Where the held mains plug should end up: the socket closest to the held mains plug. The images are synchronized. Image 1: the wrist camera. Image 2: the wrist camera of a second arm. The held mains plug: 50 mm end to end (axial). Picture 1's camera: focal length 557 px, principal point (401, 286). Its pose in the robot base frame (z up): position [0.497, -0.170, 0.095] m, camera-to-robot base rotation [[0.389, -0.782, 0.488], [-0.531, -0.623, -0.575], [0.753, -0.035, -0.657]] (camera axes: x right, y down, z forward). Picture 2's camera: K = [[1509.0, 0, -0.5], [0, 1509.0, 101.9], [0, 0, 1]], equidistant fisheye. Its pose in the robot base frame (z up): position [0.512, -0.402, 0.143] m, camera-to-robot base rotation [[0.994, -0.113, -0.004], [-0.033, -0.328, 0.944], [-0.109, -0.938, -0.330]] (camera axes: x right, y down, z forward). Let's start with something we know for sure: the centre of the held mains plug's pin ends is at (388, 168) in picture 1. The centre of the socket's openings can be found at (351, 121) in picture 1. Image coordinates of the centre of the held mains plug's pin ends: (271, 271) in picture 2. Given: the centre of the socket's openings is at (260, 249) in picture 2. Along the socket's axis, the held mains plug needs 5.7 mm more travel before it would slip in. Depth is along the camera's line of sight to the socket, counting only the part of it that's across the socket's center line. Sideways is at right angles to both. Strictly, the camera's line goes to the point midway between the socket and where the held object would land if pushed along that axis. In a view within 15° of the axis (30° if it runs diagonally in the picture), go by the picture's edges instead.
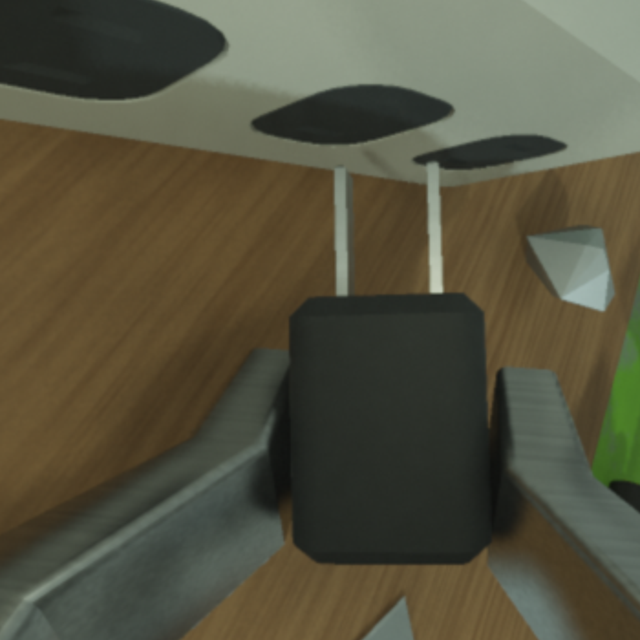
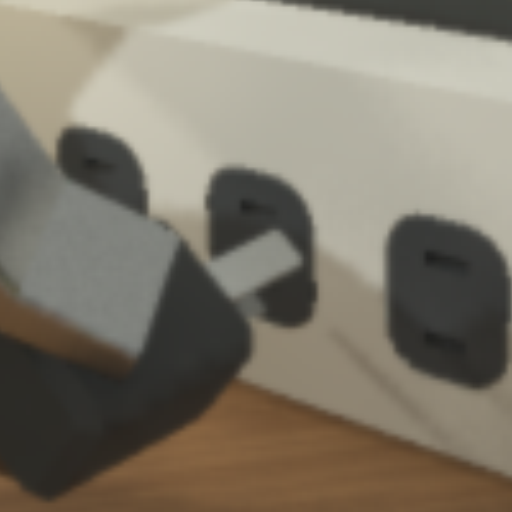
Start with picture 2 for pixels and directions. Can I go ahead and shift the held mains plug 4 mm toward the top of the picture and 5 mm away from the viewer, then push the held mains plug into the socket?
Not yet. Tilt the held mains plug's rear end 3° toward the bottom of the picture and 2° toward the viewer, pivoting on its tip. Twist it 37° anticlockwise, as seen from its rear end. Then make that move, and slide it straight in.
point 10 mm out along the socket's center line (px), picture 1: (355, 196)
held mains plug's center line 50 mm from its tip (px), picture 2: (11, 401)
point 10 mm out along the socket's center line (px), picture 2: (219, 273)
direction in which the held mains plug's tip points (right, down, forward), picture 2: [0.77, -0.27, 0.57]
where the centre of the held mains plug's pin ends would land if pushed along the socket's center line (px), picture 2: (293, 257)
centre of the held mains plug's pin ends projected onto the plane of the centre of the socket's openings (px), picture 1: (385, 128)

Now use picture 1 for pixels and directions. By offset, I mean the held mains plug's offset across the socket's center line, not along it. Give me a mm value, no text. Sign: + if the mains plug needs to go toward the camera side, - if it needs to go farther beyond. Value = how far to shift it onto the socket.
5

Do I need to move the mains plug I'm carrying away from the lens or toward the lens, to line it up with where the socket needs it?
I need to move it toward the lens.

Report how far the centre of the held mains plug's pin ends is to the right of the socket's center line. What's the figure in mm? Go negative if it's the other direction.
+5

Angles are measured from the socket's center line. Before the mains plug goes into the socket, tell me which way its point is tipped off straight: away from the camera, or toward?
Away

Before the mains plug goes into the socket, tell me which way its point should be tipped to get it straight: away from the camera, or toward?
Toward
